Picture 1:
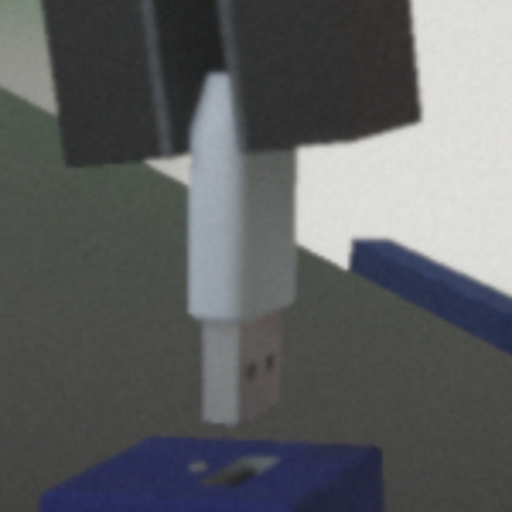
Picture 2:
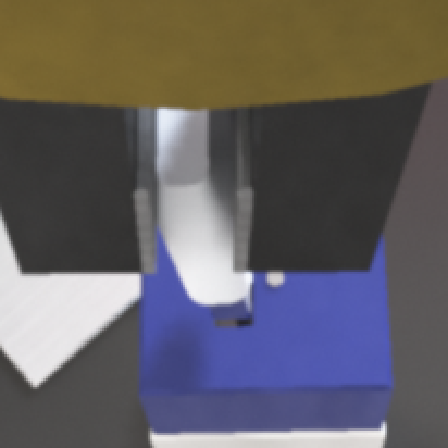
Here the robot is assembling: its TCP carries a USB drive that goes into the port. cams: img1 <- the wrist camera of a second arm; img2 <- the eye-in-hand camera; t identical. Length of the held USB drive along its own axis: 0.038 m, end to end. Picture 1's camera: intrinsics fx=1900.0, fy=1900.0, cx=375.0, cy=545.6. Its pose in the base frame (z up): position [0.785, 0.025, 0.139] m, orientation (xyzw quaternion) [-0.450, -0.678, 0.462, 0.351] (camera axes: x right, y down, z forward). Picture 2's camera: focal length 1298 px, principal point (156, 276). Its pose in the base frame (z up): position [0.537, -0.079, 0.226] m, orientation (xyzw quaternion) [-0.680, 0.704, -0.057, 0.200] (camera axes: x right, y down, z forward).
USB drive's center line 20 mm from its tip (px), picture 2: (208, 206)
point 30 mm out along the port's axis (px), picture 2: (222, 176)
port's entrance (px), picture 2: (233, 279)
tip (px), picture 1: (242, 413)
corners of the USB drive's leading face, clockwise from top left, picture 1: (201, 423), (245, 400), (280, 405), (238, 428)
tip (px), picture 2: (231, 272)
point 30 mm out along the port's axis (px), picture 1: (222, 205)
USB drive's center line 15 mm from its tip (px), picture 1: (243, 283)
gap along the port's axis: 6 mm
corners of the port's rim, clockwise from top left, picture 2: (212, 234), (251, 233), (254, 326), (214, 327)

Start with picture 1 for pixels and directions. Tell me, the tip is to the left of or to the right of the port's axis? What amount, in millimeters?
right, 1 mm
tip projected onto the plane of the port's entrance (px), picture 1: (245, 467)
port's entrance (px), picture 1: (240, 470)

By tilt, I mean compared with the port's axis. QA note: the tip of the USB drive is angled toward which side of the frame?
Left

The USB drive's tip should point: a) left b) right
b

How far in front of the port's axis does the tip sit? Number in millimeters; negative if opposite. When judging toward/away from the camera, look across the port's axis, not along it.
-1

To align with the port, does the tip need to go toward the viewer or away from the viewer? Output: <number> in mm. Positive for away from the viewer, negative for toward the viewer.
-1
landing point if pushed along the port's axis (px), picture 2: (233, 290)
